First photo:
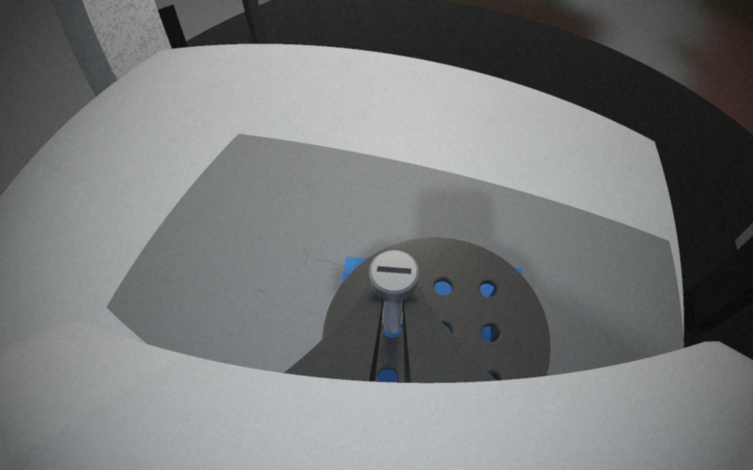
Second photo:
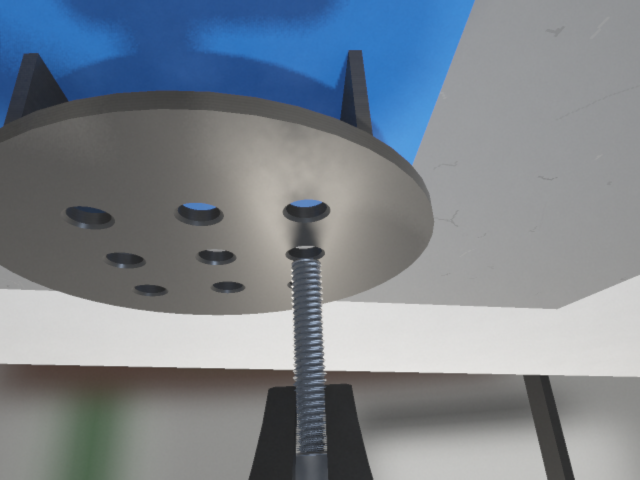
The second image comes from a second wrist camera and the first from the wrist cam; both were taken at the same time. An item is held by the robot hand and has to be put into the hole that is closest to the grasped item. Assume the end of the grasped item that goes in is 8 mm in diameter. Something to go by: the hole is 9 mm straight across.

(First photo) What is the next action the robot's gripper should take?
It's lined up and straight, so slide it straight in.
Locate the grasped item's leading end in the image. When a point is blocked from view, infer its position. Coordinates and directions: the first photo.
(392, 326)
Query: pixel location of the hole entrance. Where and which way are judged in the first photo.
(392, 328)
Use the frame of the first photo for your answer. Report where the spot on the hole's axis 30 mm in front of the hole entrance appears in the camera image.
(392, 303)
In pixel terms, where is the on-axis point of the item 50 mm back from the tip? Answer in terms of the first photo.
(393, 274)
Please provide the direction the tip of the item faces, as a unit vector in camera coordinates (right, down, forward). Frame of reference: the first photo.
[0.03, 0.58, 0.82]
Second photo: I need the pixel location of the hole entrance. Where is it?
(305, 254)
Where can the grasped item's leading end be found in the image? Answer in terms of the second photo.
(306, 263)
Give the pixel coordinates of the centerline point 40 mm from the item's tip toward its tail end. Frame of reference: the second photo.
(311, 427)
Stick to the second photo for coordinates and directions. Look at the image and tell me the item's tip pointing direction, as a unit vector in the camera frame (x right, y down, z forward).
[-0.04, -0.90, 0.42]
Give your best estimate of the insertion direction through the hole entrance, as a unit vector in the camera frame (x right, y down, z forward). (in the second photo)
[-0.06, -0.90, 0.43]
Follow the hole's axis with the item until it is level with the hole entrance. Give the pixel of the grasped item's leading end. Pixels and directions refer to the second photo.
(305, 254)
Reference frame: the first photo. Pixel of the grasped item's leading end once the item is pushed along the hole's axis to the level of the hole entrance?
(392, 327)
